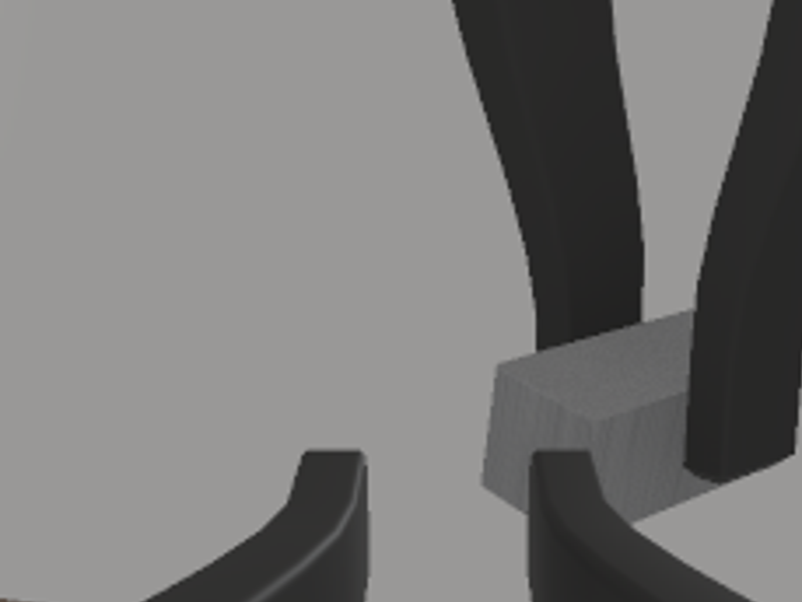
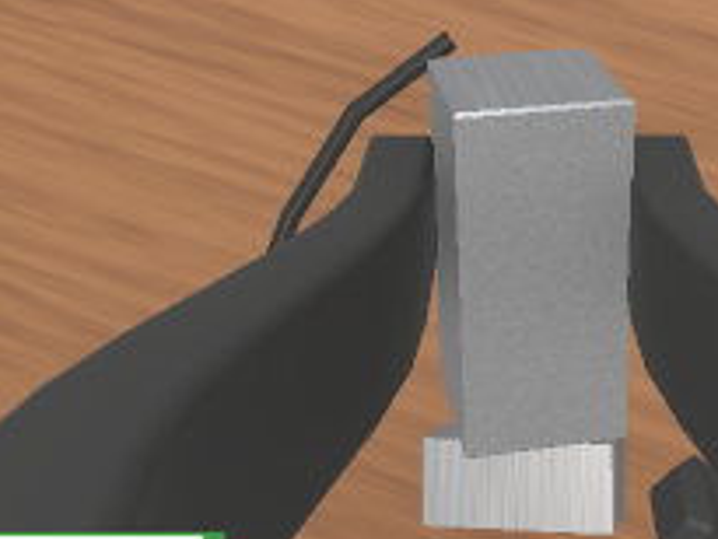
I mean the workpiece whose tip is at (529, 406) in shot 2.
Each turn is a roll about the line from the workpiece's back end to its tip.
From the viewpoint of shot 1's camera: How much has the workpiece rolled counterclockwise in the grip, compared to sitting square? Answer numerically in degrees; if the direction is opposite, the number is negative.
-12
